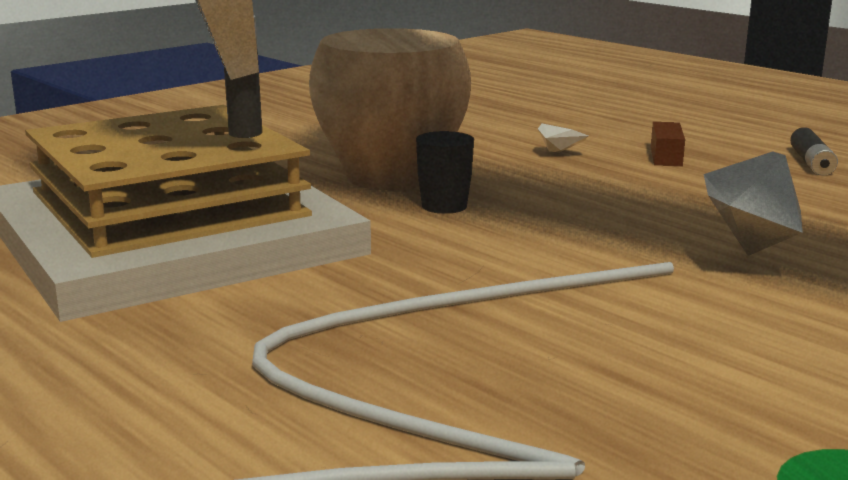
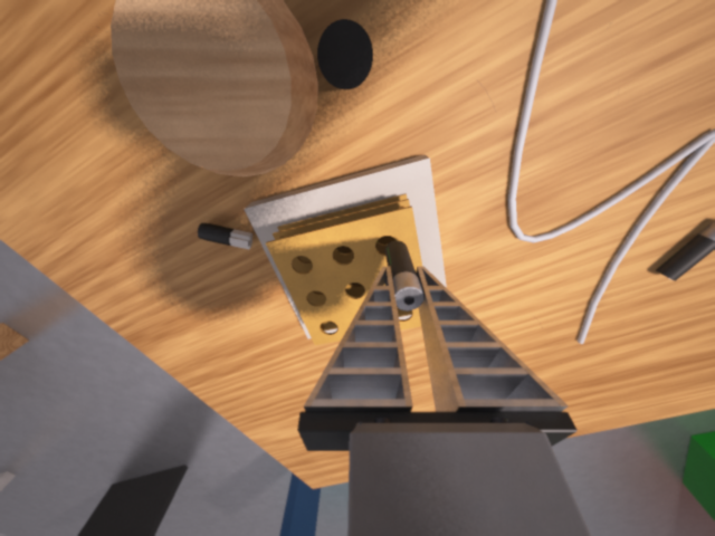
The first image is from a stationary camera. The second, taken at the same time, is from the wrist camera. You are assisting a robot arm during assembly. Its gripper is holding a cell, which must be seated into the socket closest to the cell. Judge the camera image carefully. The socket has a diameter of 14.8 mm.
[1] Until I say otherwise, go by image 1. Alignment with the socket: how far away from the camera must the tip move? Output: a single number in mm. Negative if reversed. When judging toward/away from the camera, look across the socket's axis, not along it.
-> +5
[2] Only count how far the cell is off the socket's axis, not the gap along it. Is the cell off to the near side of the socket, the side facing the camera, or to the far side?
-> near
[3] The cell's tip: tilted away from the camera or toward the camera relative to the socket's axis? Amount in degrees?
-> Away, 2°
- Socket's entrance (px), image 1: [244, 146]
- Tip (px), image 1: [245, 133]
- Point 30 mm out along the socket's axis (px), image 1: [240, 77]
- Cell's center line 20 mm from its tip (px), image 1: [242, 87]
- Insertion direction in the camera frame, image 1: [0.00, 0.94, 0.35]
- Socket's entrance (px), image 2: [386, 245]
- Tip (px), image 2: [396, 250]
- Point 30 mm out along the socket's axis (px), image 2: [390, 269]
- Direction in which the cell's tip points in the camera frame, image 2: [0.00, -0.52, 0.85]
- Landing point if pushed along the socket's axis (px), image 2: [395, 245]
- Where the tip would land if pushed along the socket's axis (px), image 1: [246, 149]
